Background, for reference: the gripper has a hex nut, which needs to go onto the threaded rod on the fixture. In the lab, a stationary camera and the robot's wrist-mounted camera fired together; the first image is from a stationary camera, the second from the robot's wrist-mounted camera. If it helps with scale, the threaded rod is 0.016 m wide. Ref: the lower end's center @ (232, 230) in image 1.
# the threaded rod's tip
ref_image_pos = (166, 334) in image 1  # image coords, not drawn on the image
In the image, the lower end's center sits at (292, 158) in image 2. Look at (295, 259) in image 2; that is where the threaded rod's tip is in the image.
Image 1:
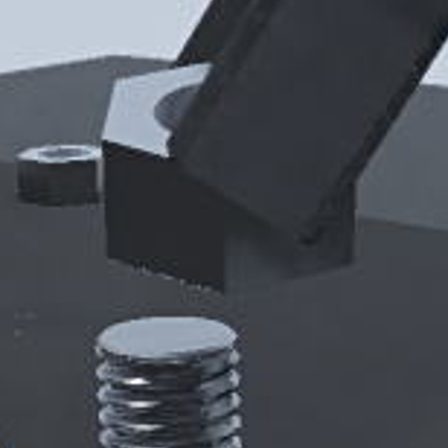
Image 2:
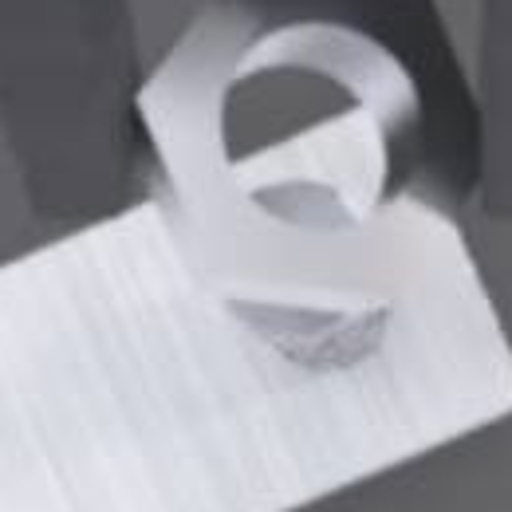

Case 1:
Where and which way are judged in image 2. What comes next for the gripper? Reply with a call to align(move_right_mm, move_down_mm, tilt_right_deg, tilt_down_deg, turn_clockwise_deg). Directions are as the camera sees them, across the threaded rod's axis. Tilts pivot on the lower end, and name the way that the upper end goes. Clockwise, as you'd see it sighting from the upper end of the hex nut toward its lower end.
align(-0.6, 7.5, -14, 1, 0)
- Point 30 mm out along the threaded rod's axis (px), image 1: (156, 54)
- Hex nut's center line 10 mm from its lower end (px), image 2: (314, 136)
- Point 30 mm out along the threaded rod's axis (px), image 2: (267, 213)
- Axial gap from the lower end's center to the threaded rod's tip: 11.4 mm
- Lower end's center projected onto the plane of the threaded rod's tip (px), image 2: (301, 179)
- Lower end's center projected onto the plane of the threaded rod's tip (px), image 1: (235, 333)
